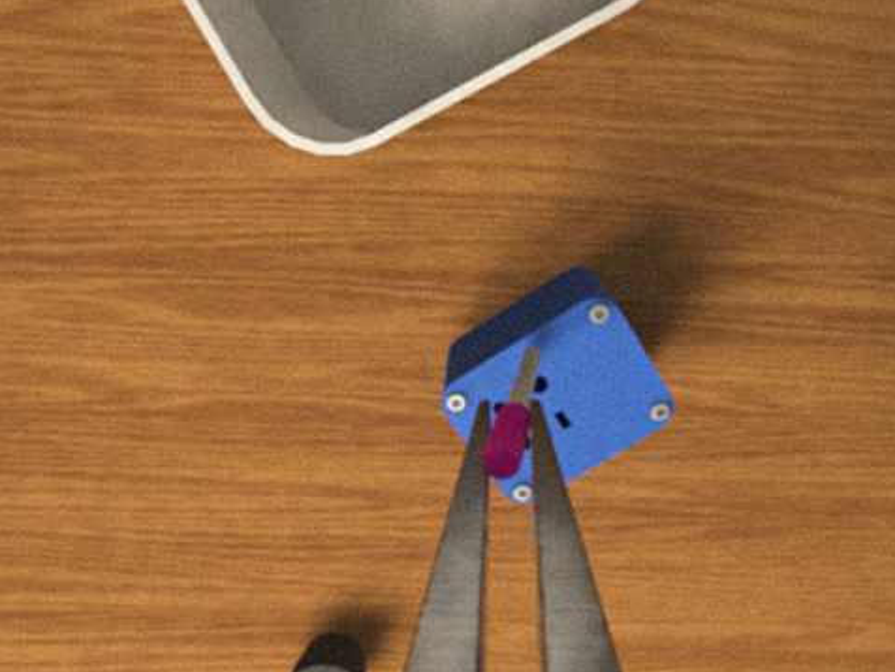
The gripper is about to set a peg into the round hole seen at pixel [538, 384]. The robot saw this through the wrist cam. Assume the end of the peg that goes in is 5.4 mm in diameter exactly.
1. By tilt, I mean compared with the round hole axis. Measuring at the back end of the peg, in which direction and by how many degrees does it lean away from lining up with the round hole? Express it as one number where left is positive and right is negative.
+9°
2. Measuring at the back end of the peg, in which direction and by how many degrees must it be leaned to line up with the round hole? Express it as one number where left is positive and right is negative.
-9°
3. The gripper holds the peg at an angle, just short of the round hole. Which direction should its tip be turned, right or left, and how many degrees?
Left, 9 degrees
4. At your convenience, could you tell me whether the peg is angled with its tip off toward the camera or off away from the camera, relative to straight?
Away
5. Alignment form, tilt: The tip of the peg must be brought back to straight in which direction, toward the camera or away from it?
The tip must be brought back 3° toward the camera.
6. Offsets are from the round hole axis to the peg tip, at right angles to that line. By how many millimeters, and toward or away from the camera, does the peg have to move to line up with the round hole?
11.0 mm away from the camera.
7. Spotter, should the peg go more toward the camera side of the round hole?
No
